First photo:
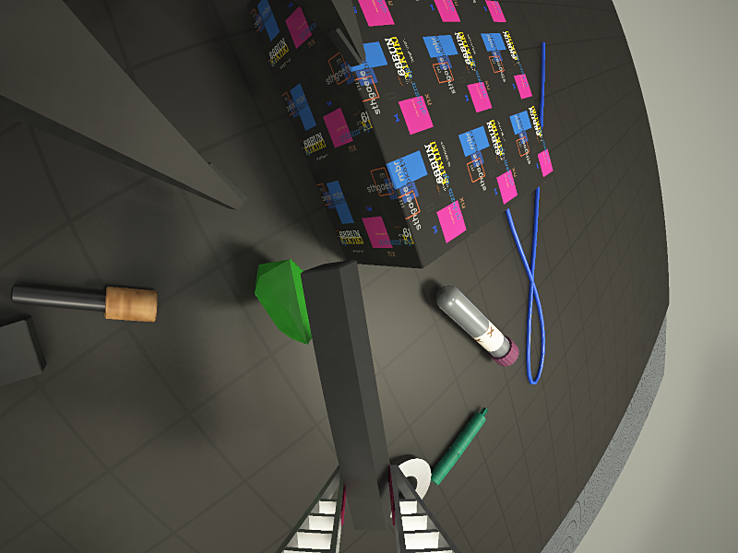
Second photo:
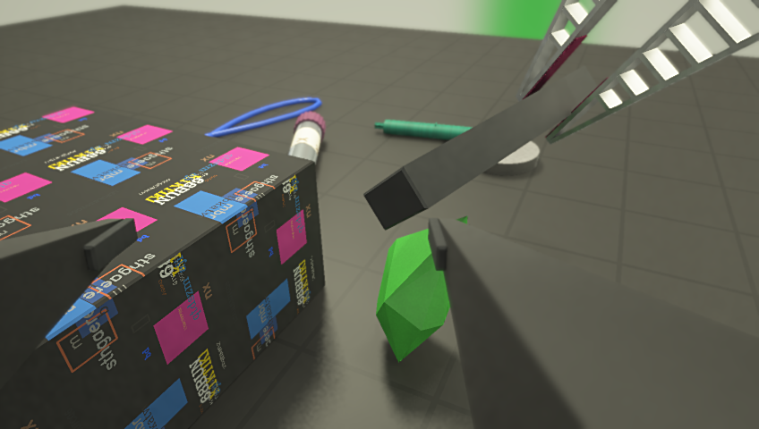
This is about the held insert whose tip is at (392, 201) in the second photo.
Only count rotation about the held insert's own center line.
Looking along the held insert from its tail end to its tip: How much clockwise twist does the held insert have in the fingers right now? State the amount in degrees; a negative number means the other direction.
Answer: -12
